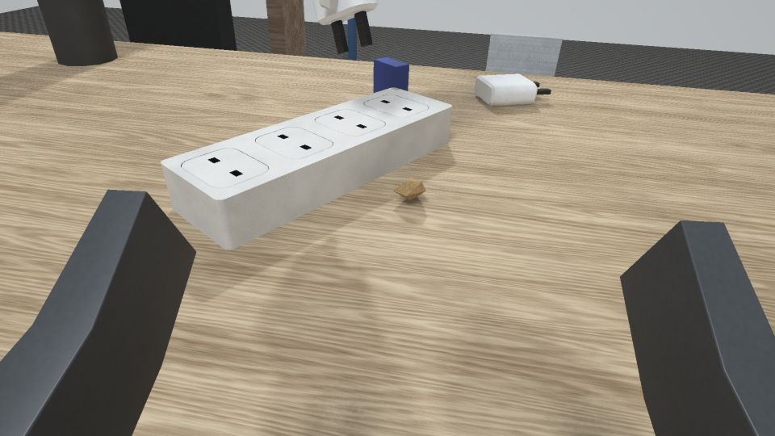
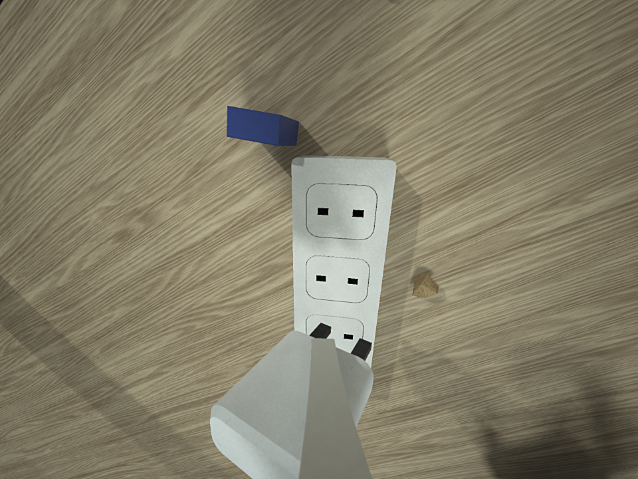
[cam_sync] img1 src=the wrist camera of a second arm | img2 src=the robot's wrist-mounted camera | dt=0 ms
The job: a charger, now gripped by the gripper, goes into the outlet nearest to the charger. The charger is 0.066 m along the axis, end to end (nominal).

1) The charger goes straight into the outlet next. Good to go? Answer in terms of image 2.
No. Swing the charger's rear end 21° to the right and 2° away from the viewer, pivoting on its tip. Shift the charger 8.1 mm to the left and 2.6 mm toward the viewer. Then guide it straight in.
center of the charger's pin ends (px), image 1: (354, 49)
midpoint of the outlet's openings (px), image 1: (350, 121)
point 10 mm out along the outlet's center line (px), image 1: (349, 107)
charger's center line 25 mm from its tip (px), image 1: (345, 6)
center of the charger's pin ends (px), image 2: (345, 334)
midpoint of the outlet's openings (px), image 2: (336, 279)
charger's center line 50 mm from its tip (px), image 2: (287, 417)
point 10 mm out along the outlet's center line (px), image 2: (335, 287)
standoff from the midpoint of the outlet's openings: 49.5 mm
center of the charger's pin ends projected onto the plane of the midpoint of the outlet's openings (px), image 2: (348, 284)
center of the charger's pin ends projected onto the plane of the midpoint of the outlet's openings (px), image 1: (355, 126)
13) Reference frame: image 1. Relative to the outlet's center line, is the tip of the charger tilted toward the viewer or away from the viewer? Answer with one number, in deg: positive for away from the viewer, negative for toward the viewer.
-18
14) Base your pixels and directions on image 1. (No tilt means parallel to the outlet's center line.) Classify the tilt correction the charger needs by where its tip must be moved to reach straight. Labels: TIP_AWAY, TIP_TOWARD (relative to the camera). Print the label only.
TIP_AWAY
